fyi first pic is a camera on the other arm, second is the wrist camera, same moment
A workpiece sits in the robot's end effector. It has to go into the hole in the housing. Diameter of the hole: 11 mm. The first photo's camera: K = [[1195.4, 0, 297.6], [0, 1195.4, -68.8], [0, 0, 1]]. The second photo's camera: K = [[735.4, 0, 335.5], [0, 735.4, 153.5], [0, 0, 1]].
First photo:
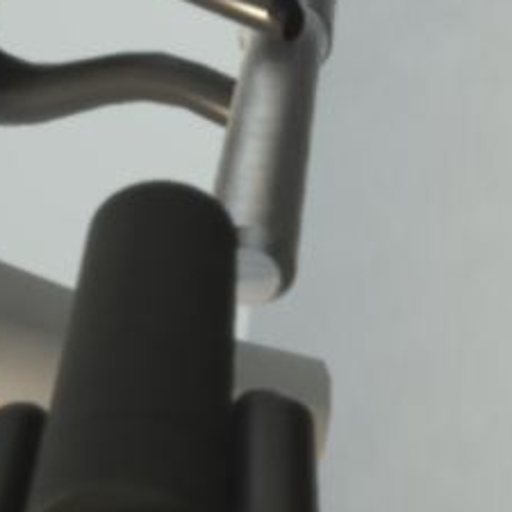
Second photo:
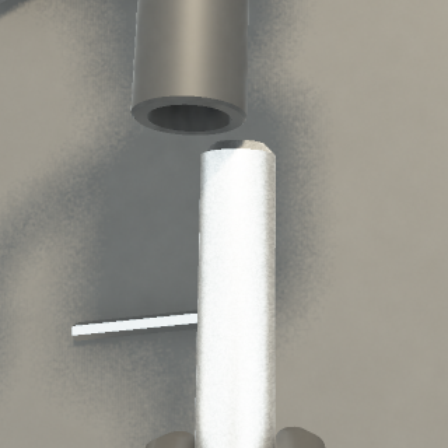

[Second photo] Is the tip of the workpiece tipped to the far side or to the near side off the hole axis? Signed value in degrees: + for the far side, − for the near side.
-5.6
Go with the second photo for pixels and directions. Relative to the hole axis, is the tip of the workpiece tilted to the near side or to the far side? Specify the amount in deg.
near side, 5.6 degrees
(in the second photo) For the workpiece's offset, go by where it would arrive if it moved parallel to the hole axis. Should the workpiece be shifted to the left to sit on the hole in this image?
Yes
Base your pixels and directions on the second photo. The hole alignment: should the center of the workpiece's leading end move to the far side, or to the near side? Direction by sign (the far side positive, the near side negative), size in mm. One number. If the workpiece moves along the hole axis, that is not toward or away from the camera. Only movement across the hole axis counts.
-7.2
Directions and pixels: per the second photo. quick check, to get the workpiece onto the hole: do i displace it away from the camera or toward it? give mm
toward the camera, 7.2 mm
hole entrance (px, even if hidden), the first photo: (163, 240)
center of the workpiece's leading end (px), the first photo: (244, 276)
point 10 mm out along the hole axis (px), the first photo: (170, 181)
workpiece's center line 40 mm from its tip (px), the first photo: (278, 77)
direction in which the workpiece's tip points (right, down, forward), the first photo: [-0.07, 0.40, -0.91]
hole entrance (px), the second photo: (189, 118)
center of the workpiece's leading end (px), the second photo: (238, 144)
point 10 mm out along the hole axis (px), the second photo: (186, 192)
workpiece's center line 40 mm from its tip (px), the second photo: (235, 439)
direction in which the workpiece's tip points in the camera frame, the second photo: [-0.01, -0.98, 0.18]
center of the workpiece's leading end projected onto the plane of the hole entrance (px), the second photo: (238, 136)
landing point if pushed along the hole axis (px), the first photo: (244, 284)
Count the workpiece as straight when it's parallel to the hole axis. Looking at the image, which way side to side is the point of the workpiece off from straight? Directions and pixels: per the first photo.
Left
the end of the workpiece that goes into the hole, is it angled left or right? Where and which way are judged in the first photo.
left
